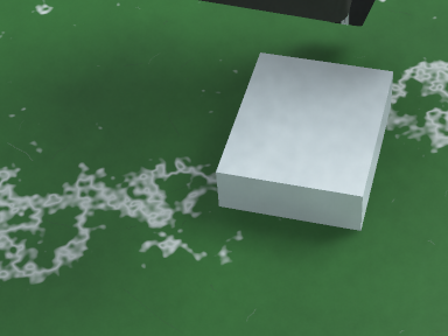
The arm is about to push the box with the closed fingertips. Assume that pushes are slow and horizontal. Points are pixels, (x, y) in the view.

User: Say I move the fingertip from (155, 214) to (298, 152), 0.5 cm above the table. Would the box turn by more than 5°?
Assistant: Yes
